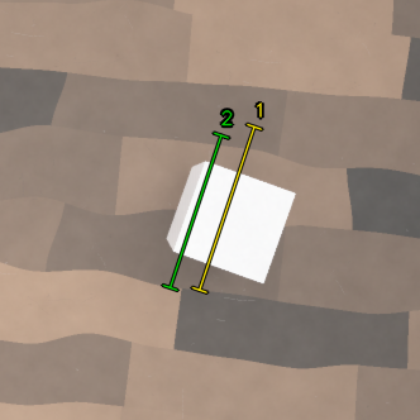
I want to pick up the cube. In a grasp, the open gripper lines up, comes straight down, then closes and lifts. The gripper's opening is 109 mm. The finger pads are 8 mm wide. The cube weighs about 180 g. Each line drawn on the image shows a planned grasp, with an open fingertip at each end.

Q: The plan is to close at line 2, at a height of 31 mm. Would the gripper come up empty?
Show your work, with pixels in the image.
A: Open fingertips: (170, 287) and (221, 135)
Way in: clear.
The fingers overlap it by 27 mm from their tips.
Width at the pads: 57 mm
Once gripped, the pads press on it head-on.
Weight: about 180 g
Center of mass: (223, 218), 20 mm horizontally from the middle of where it's gripped
The pads can hold that.
Answer: No
